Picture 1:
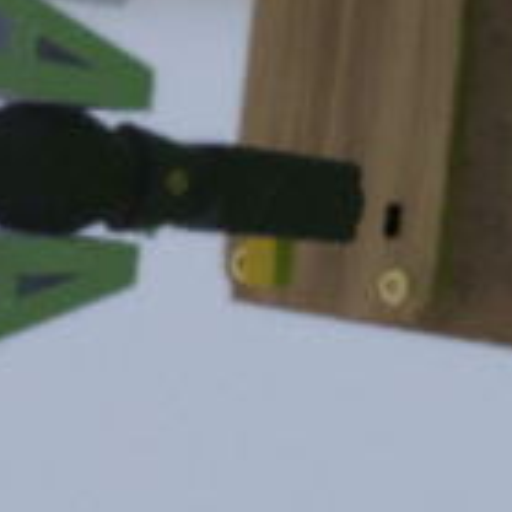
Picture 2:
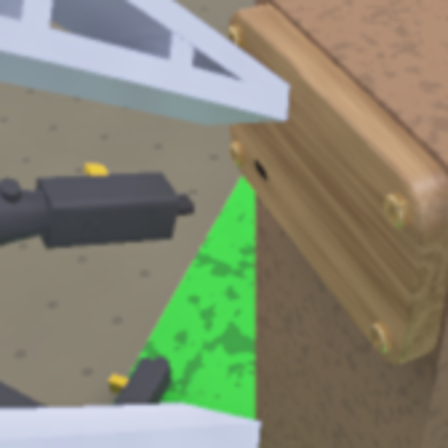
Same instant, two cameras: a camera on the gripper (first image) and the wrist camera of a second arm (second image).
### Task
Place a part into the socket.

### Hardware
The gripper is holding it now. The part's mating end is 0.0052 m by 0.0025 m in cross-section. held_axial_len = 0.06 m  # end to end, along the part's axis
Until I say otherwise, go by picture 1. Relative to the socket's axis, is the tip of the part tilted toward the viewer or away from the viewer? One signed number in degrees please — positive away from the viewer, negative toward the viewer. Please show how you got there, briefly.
If it were straight, the part would be seen about 27° from end-on
It's seen about 42° from end-on
Its rear end leans 42 - 27 = 15° away from the viewer, so its tip points toward the viewer
Final answer: -15
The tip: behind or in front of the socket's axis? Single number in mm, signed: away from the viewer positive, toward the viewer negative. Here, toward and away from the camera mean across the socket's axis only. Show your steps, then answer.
Picture 1: tip at [357, 204], socket at [392, 221]
Picture 2: tip at [189, 204], socket at [261, 170]
Let g be the gap along the axis, d the offset away from picture 1's camera, and s the offset downward in picture 1
s ≈ -1.6 mm
In picture 1 it looks 5.0 mm out along the axis: 0.43 g + 0.9 d + 0.01 s = 5.0
In picture 2 it looks 14.4 mm out along the axis: 0.94 g - 0.23 d + 0.27 s = 14.4
Solving: g = 15.3 mm, d = -1.8 mm
Final answer: -1.8
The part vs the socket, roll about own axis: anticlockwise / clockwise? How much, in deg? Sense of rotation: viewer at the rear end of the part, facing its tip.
Anticlockwise, 2°
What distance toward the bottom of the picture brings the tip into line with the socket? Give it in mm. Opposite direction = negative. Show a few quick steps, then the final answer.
Tip at [357, 204], socket at [392, 221]
Gap along the axis ≈ 15.4 mm
Pushed straight in, it lands at [405, 211]
Its miss has a component of 10.8 px toward the top of the picture
Scale that way ≈ 6.92 px/mm
Offset = 10.8 / 6.92 = 1.6 mm
Final answer: +1.6
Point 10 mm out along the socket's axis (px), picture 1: [361, 217]
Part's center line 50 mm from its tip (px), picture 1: [39, 168]
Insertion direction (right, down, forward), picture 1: [0.62, 0.09, 0.78]
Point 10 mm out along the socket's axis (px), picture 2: [212, 183]
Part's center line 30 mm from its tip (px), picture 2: [32, 213]
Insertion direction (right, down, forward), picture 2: [0.90, -0.29, 0.32]
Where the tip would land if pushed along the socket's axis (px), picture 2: [264, 182]
